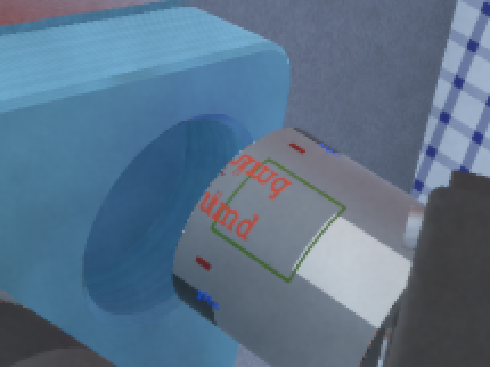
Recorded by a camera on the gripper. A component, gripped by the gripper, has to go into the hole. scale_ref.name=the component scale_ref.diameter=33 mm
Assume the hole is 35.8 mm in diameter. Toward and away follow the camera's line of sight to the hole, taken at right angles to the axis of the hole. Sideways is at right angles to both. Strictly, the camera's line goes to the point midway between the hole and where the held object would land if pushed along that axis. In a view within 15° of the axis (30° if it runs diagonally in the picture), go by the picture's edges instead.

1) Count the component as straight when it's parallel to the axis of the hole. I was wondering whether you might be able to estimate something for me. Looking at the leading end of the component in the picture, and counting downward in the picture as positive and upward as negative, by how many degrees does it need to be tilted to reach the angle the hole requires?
+5°

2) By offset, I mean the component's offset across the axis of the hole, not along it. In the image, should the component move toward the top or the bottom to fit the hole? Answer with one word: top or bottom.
bottom

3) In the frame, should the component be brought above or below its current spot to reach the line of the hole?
Below

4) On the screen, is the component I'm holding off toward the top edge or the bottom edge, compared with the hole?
top

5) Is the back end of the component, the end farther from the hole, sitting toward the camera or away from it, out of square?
Away from it

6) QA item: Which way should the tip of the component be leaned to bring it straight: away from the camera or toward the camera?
The tip should be leaned 4° away from the camera.
